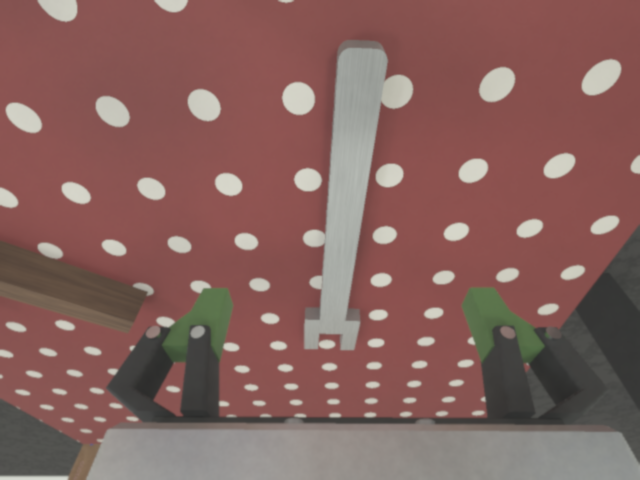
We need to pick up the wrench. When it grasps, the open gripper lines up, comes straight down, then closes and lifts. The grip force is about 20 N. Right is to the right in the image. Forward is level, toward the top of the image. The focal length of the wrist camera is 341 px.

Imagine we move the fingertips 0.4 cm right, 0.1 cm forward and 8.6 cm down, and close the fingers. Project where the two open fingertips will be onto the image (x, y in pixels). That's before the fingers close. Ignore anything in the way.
(266, 175) and (427, 174)

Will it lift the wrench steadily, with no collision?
No

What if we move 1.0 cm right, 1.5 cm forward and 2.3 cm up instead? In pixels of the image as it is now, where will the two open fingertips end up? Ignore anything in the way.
(240, 329) and (533, 329)

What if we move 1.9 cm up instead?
(220, 340) and (481, 340)

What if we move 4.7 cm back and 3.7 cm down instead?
(258, 293) and (421, 293)

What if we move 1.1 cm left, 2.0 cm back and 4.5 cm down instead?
(233, 251) and (407, 251)

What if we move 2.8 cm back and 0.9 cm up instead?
(238, 352) and (451, 352)

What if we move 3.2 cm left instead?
(149, 296) and (383, 296)

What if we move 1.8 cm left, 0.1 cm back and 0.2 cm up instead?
(185, 302) and (421, 302)

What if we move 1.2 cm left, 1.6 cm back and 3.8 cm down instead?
(227, 256) and (409, 255)
